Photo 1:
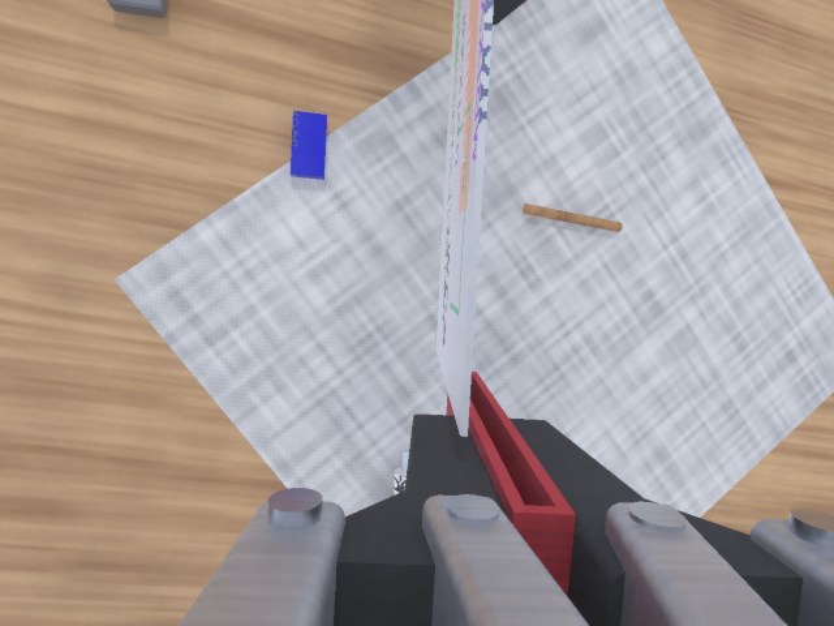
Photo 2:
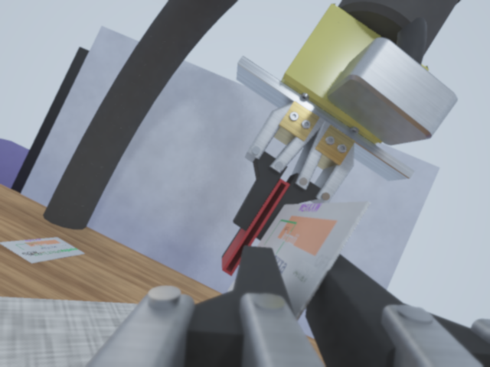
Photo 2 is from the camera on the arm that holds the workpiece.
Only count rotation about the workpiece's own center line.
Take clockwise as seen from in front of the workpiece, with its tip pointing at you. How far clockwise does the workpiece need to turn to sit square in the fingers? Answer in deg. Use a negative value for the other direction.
30
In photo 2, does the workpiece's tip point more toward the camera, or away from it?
Away
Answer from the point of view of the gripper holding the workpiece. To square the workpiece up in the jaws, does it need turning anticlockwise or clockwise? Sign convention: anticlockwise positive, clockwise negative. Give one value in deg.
30
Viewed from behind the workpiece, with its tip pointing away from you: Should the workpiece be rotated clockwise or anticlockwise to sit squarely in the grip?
Anticlockwise
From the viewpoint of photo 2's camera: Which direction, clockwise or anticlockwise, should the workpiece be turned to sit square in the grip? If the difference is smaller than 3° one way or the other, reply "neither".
Anticlockwise
